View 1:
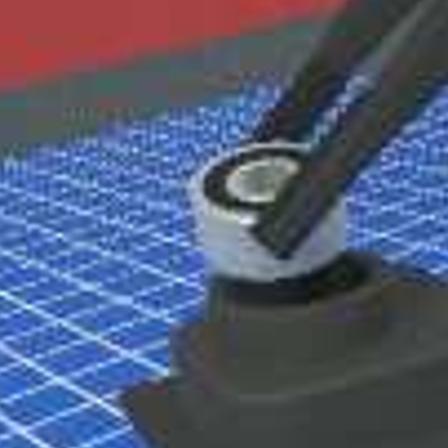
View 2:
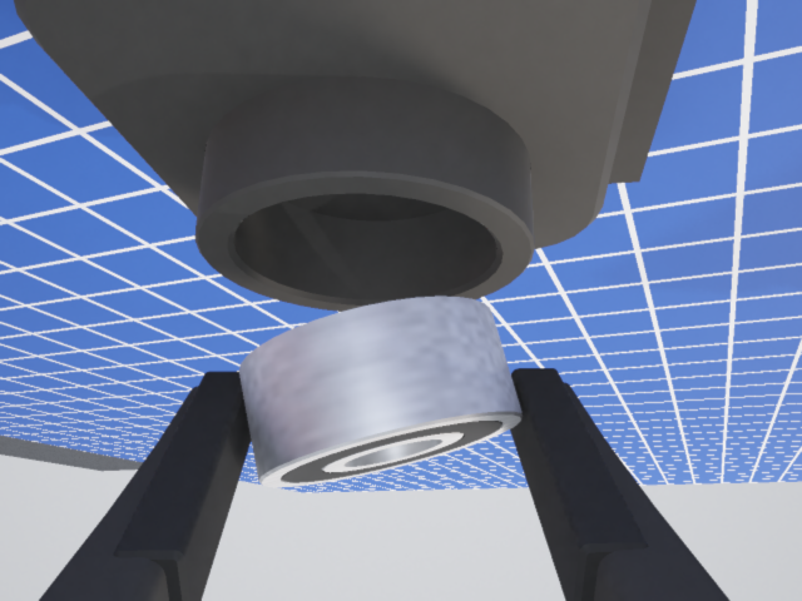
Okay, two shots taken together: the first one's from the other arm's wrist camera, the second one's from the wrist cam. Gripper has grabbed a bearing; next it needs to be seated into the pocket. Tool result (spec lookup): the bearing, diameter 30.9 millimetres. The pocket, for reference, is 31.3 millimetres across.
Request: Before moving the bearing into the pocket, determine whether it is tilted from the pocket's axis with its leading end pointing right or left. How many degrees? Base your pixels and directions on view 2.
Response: 15° left
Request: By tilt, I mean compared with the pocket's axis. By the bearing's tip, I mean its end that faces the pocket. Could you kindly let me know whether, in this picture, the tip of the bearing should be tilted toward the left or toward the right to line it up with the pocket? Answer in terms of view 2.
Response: The tip should be tilted toward the right.
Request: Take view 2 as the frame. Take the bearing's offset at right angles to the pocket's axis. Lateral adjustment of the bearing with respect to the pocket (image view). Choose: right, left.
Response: Left
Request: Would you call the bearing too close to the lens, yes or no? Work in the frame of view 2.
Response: No
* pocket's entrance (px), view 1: (298, 279)
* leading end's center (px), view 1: (273, 237)
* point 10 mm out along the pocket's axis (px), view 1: (291, 232)
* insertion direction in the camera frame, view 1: [0.13, 0.86, 0.50]
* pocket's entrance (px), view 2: (365, 259)
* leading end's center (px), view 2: (368, 347)
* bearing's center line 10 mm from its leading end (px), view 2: (387, 428)
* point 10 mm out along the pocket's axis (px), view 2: (363, 339)
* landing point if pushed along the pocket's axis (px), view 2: (370, 272)
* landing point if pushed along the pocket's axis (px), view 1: (280, 283)
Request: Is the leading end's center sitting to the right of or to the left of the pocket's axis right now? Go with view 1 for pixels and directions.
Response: left
